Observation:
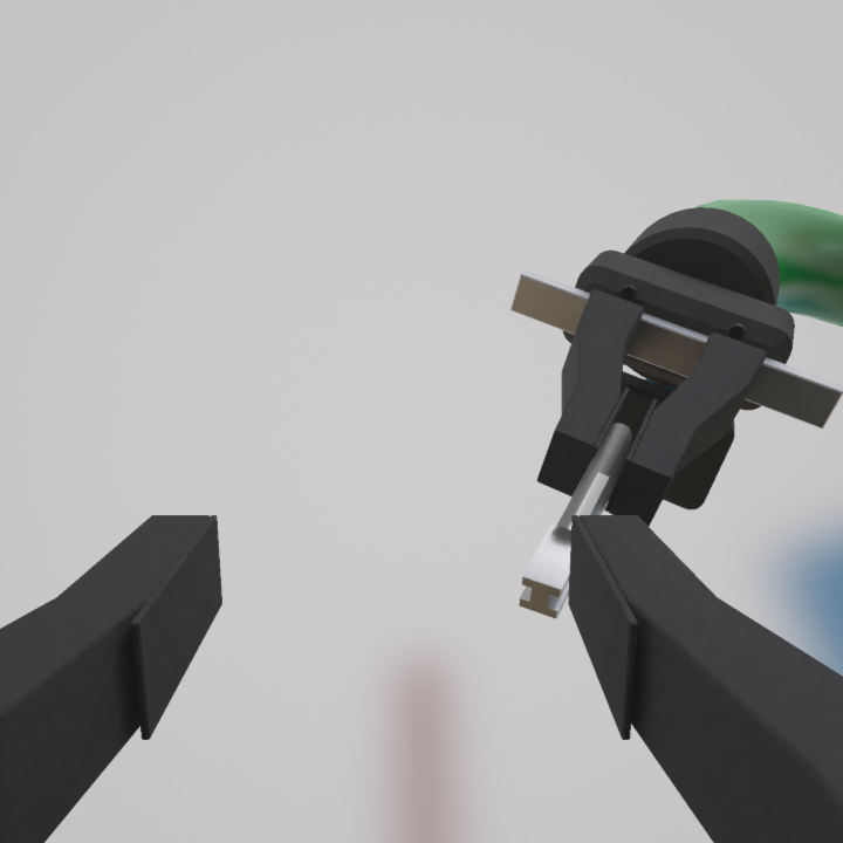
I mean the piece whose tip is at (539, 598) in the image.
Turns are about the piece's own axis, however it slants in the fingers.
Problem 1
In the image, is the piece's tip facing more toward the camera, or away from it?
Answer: Toward
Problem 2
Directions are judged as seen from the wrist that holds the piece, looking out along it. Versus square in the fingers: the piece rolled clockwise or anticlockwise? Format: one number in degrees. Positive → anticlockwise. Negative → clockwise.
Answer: -10
